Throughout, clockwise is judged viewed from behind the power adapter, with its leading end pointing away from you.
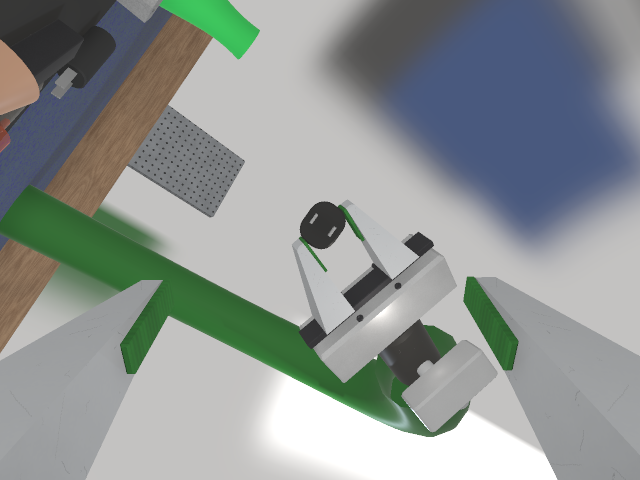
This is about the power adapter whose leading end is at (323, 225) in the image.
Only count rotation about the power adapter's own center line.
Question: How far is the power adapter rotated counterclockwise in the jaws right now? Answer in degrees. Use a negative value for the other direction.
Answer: -15.4
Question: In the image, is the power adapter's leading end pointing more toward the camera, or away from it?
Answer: Toward
